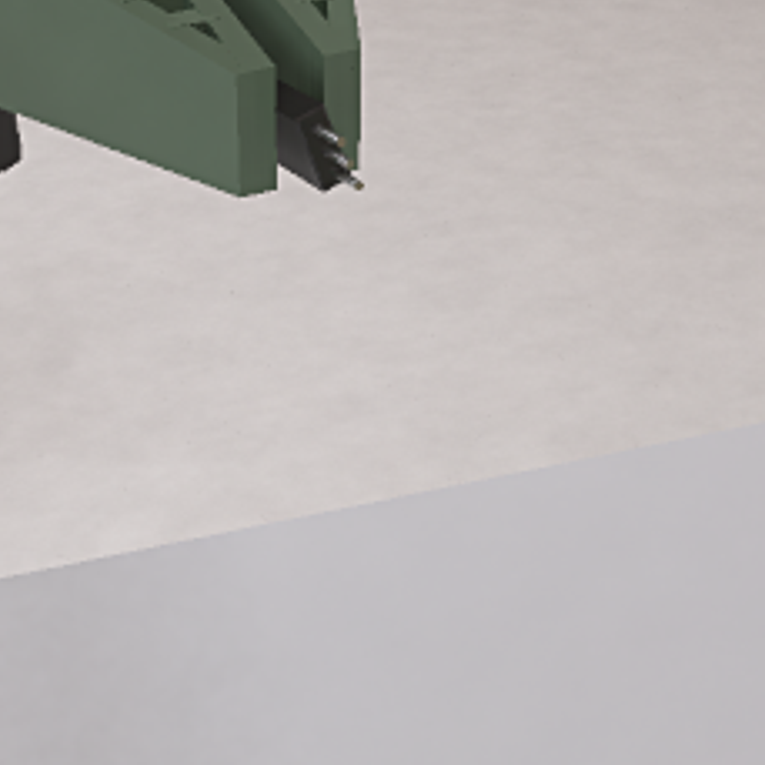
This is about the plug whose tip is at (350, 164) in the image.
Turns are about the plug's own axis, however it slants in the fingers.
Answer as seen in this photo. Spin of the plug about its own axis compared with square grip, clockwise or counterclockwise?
counterclockwise

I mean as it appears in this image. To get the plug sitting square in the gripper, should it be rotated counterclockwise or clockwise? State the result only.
clockwise
